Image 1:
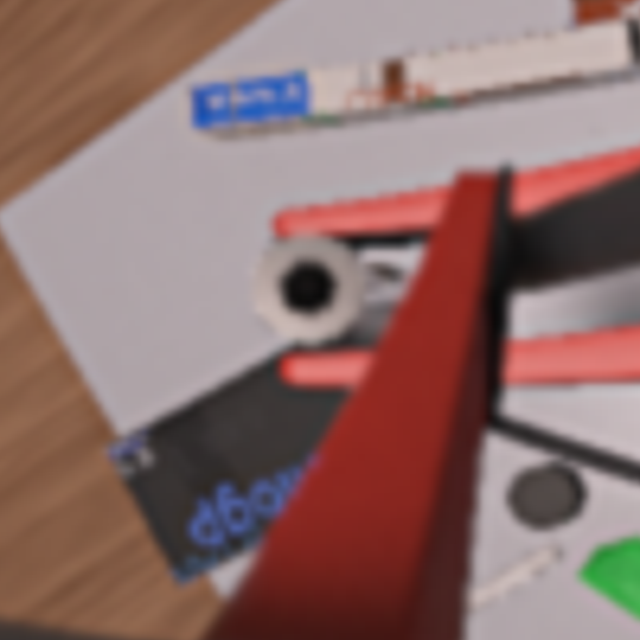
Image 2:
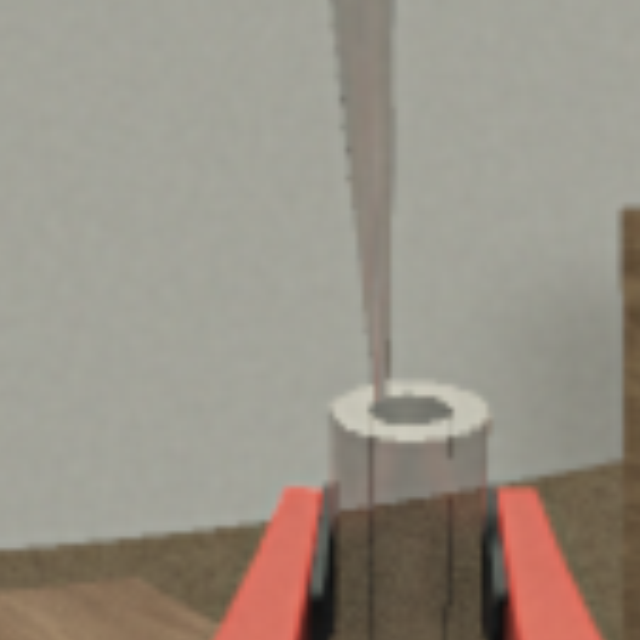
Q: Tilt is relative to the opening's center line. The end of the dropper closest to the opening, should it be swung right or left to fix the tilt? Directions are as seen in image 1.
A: It should be swung right.

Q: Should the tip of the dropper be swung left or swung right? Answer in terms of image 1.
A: It should be swung right.

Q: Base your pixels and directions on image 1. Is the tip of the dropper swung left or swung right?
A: It's swung left.

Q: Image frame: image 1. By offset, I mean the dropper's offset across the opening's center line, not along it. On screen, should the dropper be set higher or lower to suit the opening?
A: higher

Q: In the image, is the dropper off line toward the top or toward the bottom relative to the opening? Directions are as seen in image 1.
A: Toward the bottom

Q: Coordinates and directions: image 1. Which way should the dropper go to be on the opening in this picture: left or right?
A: left

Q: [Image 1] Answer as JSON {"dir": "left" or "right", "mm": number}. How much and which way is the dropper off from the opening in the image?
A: {"dir": "right", "mm": 8}
